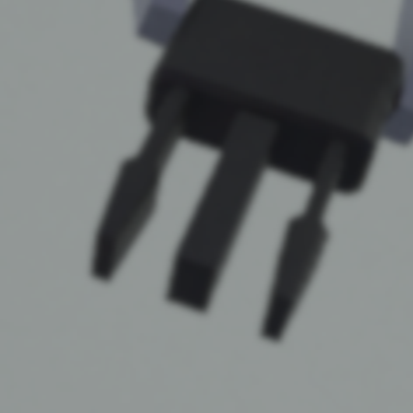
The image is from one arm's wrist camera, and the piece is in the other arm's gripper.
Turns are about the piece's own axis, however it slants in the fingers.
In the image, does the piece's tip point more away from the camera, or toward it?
Toward
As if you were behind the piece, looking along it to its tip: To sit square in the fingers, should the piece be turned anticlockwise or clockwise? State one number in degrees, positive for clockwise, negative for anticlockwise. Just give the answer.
-10
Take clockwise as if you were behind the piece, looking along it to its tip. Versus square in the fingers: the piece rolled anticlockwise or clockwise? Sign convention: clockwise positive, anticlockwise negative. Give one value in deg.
+10
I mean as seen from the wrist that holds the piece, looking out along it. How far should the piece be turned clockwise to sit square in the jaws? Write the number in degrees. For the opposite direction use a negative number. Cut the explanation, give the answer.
-10
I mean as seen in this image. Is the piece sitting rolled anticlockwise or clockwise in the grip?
Anticlockwise
